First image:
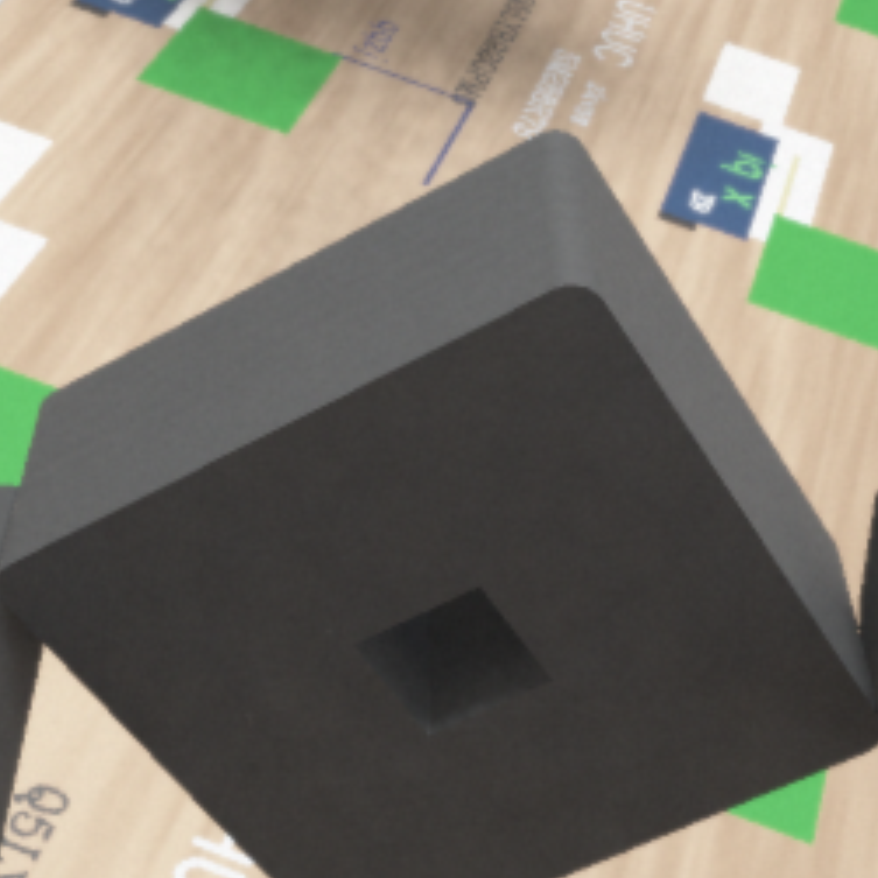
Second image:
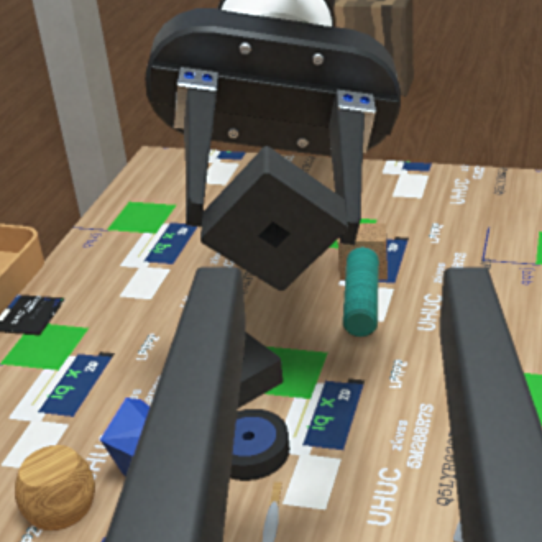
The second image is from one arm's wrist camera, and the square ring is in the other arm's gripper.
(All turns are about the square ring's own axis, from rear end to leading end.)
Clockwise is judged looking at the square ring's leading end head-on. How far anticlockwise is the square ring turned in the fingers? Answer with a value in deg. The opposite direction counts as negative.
-31
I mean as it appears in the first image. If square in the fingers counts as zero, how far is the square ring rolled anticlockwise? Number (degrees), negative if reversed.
+31
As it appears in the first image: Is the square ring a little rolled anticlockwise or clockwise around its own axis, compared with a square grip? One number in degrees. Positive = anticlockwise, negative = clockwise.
+31
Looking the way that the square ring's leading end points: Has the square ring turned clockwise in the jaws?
no
